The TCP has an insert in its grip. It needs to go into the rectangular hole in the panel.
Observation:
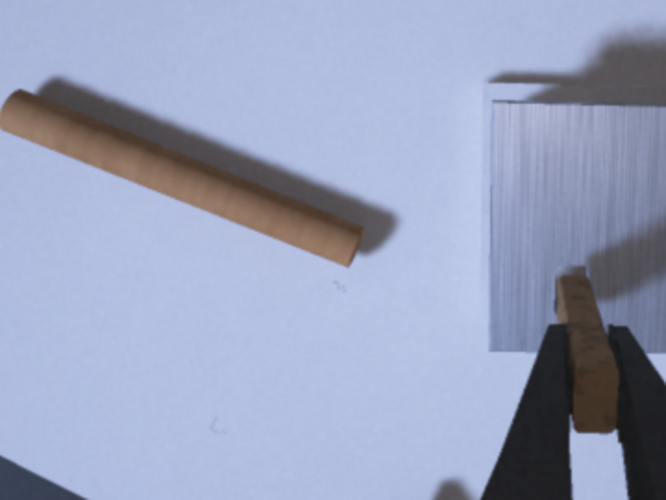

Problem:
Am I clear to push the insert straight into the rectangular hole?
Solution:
Yes. It's lined up and straight, so push it straight in.
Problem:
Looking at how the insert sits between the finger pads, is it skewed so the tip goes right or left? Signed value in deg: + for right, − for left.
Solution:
-1
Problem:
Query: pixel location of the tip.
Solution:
[573, 299]
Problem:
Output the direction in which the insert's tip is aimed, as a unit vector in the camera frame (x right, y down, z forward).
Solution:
[-0.05, -0.16, 0.99]
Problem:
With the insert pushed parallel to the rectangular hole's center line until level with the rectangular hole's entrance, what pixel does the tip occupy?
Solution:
[571, 291]
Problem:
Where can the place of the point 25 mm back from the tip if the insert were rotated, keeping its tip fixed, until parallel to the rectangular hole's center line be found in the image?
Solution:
[581, 336]
